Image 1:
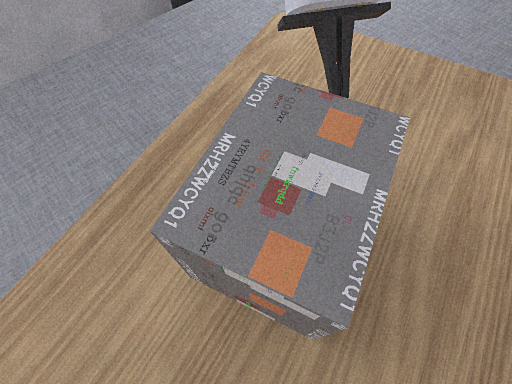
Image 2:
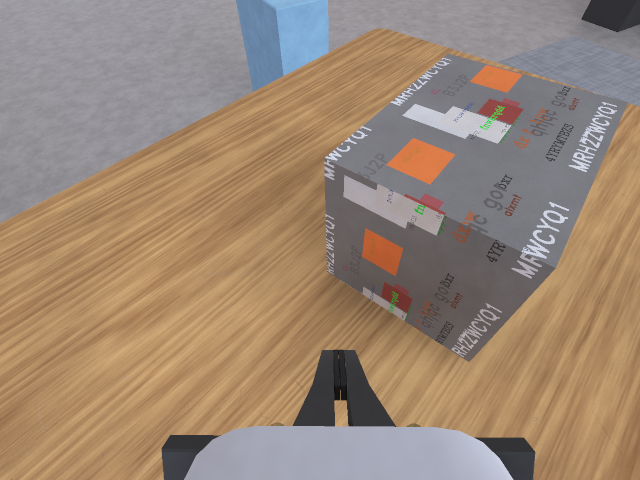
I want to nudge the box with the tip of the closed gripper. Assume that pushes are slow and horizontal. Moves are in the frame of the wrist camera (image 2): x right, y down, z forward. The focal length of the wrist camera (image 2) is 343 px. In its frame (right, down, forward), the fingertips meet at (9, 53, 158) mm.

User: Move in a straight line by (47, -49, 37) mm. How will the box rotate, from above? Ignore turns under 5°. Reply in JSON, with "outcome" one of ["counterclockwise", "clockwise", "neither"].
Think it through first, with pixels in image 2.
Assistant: The push goes from (338, 355) to (418, 248).
In image 2, it goes mostly up.
The center of mass is at (457, 197). Projected to the push's height, it's at (456, 201).
The push's line passes through the center of mass.
Pushing up, through the center of mass, slides it with almost no turn.
Answer: {"outcome": "neither"}
